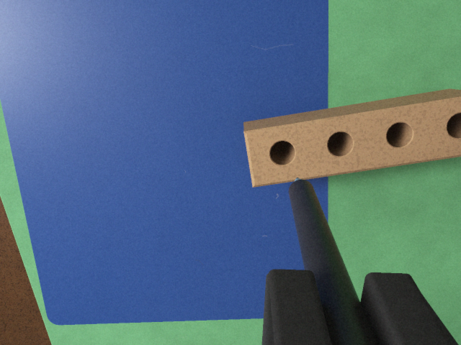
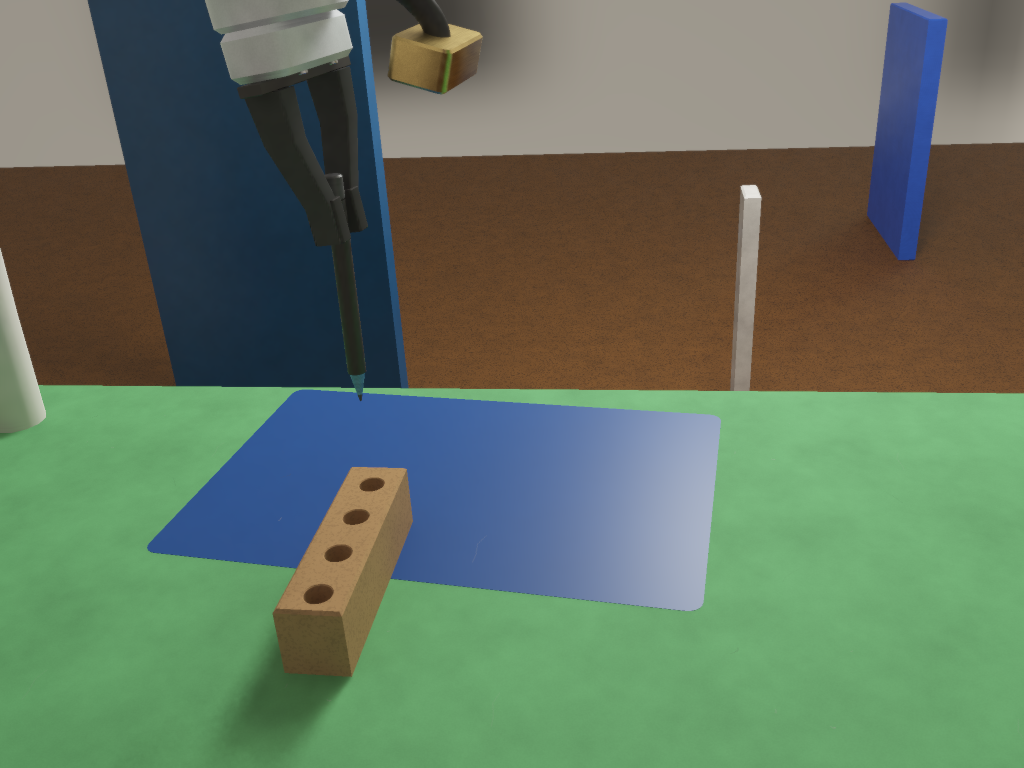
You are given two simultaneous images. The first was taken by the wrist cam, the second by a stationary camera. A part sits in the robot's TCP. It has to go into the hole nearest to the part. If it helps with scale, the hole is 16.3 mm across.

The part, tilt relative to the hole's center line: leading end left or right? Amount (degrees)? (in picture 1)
right, 3 degrees
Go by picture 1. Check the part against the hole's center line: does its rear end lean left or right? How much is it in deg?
left, 3 degrees
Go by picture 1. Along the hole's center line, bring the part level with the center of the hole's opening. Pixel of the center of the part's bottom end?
(284, 151)
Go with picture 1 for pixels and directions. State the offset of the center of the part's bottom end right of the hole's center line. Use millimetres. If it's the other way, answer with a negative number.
+1.1
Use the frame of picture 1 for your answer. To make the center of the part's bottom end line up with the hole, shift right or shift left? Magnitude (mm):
left, 1.1 mm
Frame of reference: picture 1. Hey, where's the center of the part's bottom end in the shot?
(297, 178)
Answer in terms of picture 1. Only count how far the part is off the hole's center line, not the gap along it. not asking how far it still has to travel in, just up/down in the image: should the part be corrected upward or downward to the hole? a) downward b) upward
a
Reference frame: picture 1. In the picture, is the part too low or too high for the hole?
It's too high in the picture.
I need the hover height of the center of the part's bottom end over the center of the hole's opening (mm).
62.1 mm
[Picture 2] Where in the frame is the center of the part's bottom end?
(360, 400)
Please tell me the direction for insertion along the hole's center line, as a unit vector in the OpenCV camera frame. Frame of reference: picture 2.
[0.05, 0.90, 0.44]
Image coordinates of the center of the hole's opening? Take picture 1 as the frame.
(282, 153)
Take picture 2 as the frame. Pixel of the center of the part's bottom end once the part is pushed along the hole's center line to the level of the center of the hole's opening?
(372, 485)
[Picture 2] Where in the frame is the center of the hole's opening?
(371, 484)
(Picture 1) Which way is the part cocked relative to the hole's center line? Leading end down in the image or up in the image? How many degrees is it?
up, 1 degree
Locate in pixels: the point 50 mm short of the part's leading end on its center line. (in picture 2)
(351, 325)
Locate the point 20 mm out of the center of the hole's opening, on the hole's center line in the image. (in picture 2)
(367, 457)
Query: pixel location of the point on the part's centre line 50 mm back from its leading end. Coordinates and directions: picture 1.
(309, 217)
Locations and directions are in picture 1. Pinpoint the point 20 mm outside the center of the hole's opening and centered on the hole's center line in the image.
(285, 160)
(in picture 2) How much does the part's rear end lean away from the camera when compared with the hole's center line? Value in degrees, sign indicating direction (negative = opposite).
+3
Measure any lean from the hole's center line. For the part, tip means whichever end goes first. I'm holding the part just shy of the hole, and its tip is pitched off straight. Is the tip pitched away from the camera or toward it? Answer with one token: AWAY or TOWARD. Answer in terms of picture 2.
TOWARD
